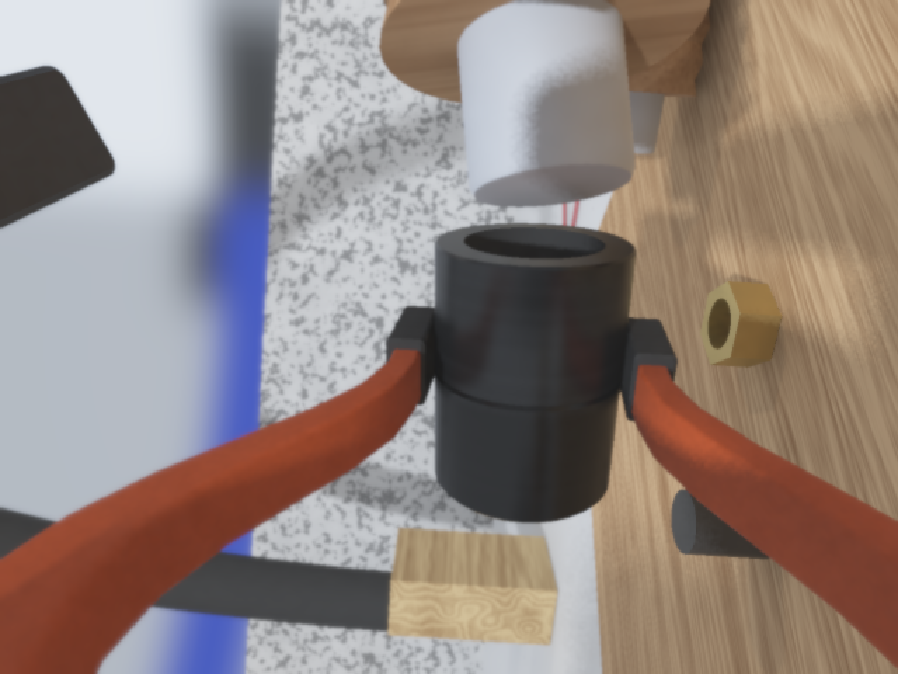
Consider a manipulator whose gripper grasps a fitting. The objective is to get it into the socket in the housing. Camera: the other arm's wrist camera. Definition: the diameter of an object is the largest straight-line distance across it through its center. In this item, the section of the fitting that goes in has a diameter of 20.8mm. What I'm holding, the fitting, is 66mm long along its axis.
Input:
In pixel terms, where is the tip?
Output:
(551, 188)
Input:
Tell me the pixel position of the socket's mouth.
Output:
(533, 241)
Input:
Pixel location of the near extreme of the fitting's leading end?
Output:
(548, 166)
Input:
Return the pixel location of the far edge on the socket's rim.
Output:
(535, 227)
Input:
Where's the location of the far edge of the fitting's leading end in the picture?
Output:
(553, 205)
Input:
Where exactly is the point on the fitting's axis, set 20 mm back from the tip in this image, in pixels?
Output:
(538, 33)
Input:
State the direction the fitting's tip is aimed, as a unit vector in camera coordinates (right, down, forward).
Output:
[0.08, 1.00, -0.03]
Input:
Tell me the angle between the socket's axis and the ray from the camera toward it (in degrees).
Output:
77 degrees
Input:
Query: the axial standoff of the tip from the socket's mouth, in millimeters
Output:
9.6 mm
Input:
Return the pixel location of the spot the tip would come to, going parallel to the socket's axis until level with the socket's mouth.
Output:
(546, 262)
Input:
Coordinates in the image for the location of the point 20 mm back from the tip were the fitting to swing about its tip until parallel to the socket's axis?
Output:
(562, 11)
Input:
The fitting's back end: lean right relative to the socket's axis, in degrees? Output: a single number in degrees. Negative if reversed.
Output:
-8
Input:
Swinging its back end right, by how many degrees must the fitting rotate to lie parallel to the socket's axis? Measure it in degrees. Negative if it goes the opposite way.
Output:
8
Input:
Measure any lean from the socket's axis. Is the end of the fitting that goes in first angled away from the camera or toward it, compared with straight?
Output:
toward
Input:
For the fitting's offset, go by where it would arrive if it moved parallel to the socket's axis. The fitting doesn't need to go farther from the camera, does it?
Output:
Yes, it does.
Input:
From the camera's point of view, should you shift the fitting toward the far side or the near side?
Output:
The far side
